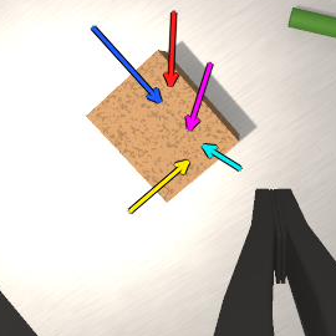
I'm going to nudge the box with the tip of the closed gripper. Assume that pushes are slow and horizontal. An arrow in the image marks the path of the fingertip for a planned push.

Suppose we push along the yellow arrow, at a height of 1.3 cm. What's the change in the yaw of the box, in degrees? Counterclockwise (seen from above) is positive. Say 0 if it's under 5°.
27
